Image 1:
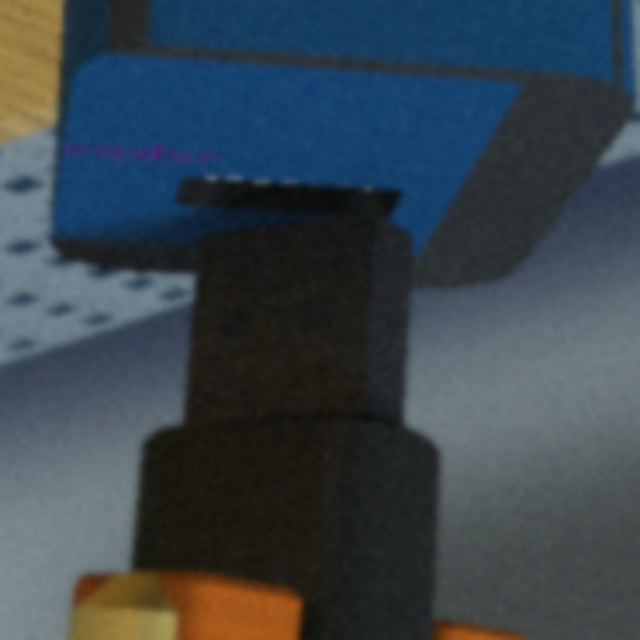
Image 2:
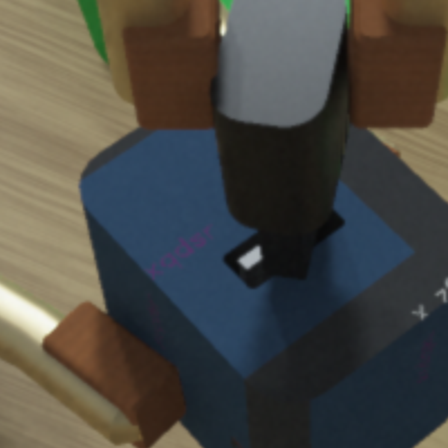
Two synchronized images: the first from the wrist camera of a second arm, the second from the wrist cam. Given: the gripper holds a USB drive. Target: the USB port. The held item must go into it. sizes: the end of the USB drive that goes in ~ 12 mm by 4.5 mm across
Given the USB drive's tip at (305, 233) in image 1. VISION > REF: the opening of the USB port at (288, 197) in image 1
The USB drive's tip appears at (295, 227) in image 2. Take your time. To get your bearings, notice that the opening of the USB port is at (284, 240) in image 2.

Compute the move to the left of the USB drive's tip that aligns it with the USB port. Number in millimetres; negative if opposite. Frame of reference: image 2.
1.2
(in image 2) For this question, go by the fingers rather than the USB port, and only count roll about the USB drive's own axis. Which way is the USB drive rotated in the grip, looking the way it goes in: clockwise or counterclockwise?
clockwise
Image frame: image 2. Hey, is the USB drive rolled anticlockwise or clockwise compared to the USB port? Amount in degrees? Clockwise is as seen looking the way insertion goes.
anticlockwise, 39.0°
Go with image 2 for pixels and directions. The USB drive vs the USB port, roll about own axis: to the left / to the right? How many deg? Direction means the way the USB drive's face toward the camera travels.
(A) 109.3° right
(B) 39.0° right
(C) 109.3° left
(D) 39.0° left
B
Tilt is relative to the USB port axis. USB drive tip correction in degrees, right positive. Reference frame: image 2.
-2.1
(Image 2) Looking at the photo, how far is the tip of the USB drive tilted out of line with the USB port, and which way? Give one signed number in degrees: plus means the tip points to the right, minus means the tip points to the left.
2.1°
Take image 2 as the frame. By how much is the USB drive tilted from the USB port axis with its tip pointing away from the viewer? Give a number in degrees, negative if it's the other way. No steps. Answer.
1.8
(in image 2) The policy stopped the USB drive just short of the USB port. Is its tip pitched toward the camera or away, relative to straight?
Its tip is pitched away from the camera.
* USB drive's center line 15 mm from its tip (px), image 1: (287, 492)
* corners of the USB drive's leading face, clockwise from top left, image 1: (196, 233), (377, 208), (416, 233), (237, 256)
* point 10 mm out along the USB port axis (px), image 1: (285, 367)
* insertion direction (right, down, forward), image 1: [0.01, -0.93, 0.37]
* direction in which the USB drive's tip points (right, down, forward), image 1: [0.06, -0.93, 0.37]
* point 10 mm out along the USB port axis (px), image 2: (282, 184)
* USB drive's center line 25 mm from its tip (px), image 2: (282, 80)
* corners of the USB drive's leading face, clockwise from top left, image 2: (285, 175), (328, 181), (306, 281), (262, 275)
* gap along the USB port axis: 1.9 mm
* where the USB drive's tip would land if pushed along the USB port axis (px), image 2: (295, 238)
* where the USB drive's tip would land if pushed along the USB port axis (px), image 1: (305, 201)
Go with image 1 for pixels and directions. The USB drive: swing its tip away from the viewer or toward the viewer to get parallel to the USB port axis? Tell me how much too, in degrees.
toward, 0.3°
